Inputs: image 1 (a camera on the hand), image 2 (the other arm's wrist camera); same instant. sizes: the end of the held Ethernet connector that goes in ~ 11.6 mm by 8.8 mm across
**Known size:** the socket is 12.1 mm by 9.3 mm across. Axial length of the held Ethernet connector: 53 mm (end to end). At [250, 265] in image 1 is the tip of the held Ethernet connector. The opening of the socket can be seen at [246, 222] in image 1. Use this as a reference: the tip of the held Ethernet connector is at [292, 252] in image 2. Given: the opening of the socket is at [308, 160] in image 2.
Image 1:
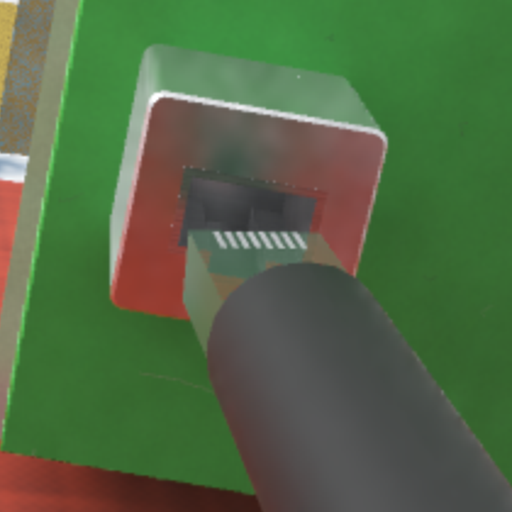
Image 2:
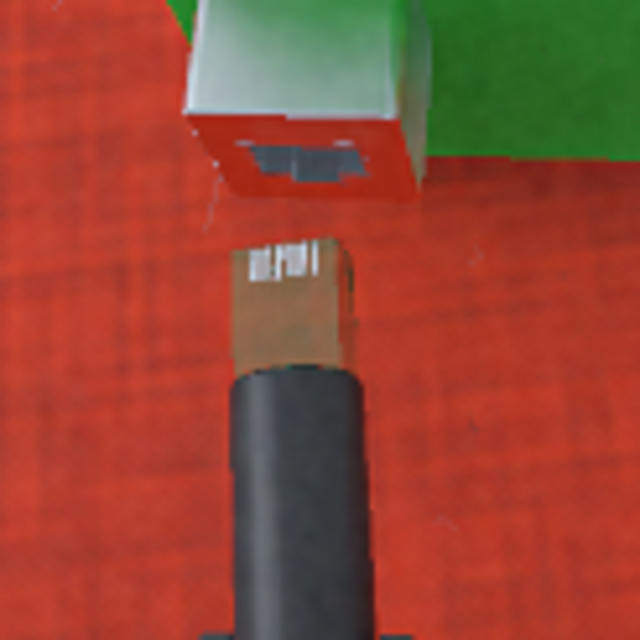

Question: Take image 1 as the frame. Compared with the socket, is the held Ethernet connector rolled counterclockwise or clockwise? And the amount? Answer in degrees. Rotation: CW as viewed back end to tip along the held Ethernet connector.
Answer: 7° counterclockwise
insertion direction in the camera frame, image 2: [0.04, -0.95, 0.30]
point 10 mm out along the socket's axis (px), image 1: [257, 261]
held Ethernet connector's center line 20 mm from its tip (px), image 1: [311, 375]
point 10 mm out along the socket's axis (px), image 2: [300, 243]
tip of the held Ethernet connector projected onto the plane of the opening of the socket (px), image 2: [302, 160]
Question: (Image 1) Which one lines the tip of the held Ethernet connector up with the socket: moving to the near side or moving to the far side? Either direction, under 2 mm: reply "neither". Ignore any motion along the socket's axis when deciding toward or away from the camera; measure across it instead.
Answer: neither
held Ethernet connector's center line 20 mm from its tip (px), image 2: [298, 429]
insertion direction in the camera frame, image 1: [0.03, -0.26, 0.96]
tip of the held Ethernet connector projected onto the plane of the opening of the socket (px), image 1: [238, 221]
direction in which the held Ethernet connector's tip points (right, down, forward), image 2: [-0.10, -0.95, 0.30]
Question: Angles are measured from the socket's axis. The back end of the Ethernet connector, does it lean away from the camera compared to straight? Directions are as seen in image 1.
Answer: Yes
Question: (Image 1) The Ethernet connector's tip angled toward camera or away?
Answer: toward
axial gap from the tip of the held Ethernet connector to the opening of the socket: 11 mm
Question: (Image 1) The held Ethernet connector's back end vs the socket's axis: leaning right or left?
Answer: right
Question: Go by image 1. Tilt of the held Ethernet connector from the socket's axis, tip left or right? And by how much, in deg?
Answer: 7° left
